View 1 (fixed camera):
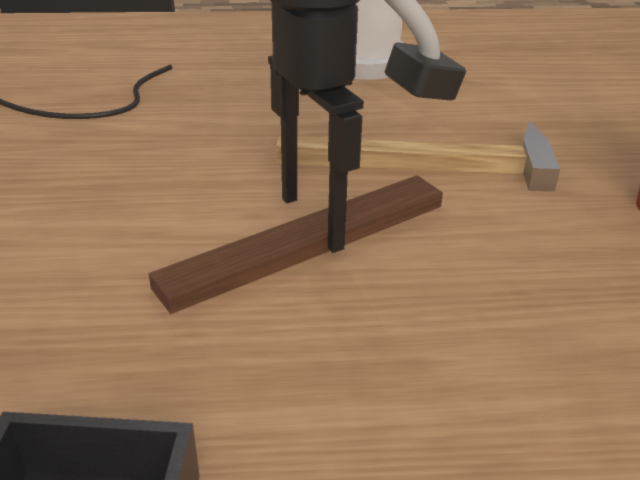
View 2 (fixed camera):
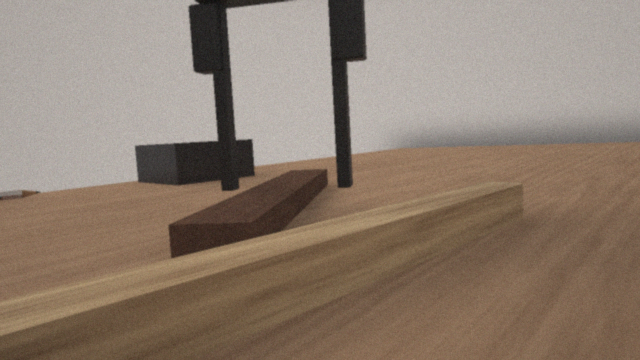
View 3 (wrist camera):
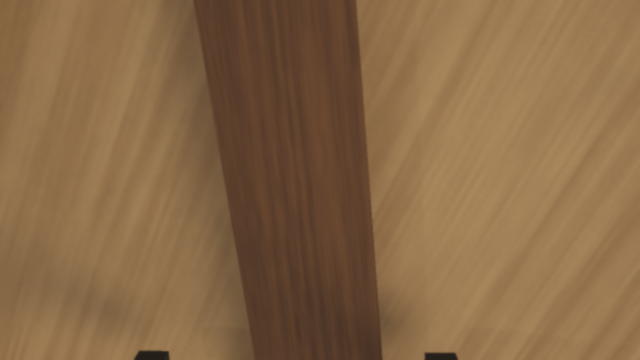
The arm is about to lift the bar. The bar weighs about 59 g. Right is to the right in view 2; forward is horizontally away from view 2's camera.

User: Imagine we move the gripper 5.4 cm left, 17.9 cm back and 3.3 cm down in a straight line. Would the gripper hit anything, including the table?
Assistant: Yes.
